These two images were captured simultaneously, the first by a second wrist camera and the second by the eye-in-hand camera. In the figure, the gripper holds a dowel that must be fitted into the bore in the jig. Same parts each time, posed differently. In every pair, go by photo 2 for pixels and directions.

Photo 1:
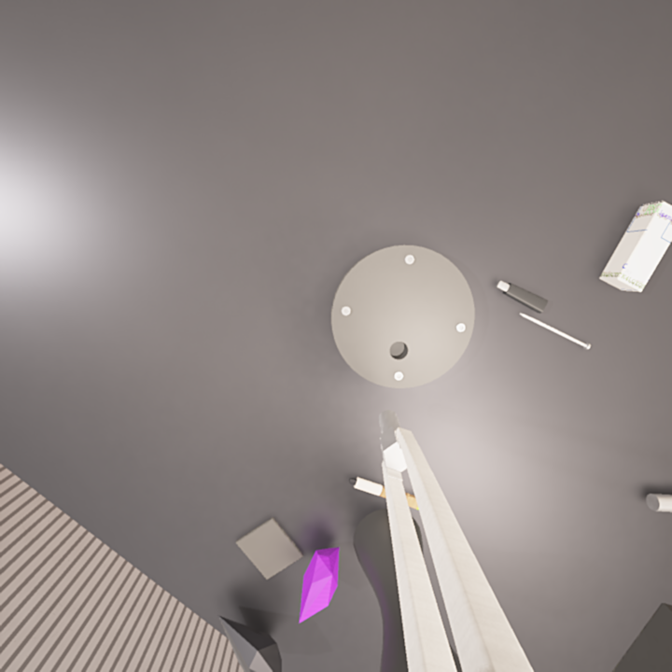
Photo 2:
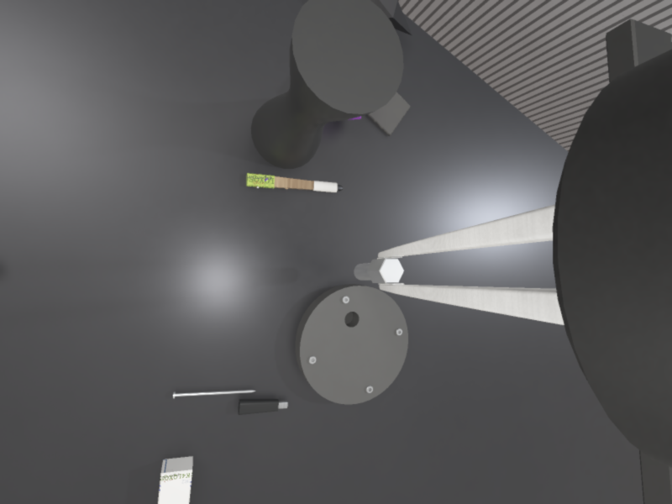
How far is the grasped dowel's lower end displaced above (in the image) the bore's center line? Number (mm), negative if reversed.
+31.5
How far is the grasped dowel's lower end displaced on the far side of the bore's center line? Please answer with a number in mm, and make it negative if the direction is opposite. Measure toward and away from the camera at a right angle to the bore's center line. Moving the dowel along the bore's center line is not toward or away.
-13.8
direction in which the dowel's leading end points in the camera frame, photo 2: [-0.37, 0.07, 0.93]

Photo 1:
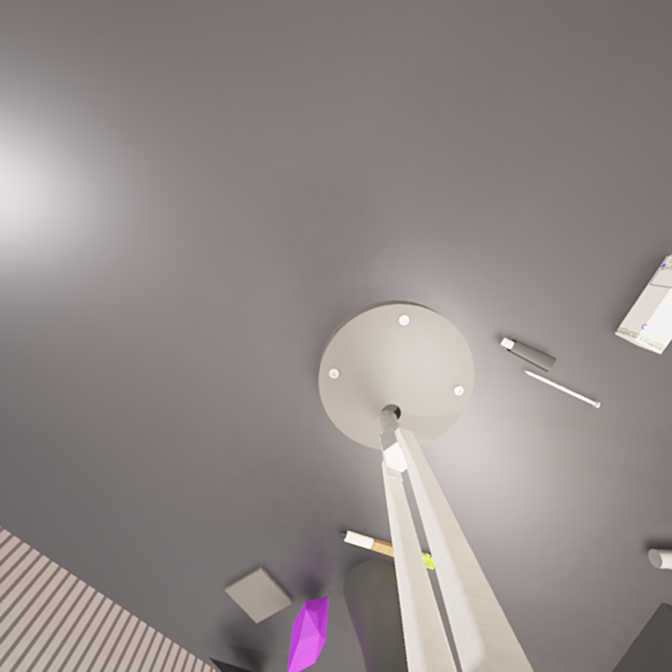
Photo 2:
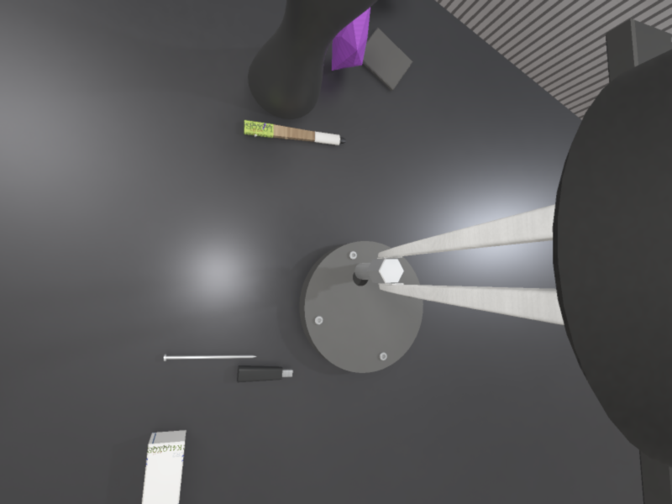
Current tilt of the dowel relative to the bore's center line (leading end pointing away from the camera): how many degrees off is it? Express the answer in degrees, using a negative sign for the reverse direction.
0
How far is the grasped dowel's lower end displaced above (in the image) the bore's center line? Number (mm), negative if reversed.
+3.9
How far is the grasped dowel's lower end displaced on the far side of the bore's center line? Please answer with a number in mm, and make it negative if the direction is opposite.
+1.0
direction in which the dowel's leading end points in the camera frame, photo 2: [-0.35, 0.06, 0.93]
